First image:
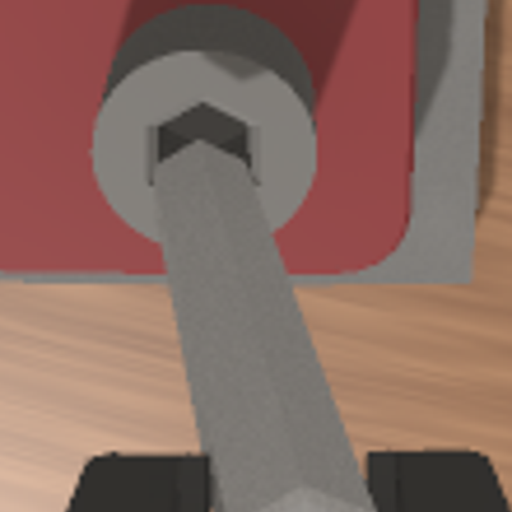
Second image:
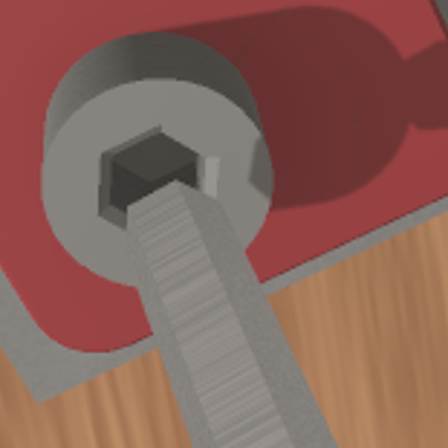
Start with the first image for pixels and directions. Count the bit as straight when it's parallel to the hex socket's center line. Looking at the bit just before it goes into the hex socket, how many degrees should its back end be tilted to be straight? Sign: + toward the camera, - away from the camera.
-7°
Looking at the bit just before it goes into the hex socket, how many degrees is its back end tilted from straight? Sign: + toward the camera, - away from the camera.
+7°
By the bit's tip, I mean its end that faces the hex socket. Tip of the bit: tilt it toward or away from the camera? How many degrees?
Toward, 7°
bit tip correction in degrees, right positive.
7
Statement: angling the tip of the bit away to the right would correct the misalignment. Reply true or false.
true
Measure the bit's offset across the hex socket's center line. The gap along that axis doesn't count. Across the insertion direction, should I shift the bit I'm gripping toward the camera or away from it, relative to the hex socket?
I should shift it away from the camera.
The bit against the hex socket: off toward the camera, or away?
toward the camera
